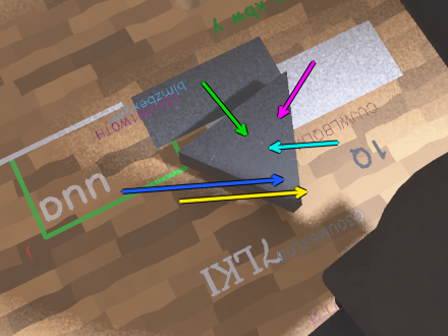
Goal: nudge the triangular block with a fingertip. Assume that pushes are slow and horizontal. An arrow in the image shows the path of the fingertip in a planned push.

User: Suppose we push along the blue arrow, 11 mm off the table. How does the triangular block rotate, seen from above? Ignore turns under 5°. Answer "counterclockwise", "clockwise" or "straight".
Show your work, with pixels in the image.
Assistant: The push goes from (123, 191) to (281, 179).
In the image, it goes mostly right.
The center of mass is at (253, 147).
The push's line passes below the center of mass.
Pushing right, below the center of mass, turns it counterclockwise.
Answer: counterclockwise
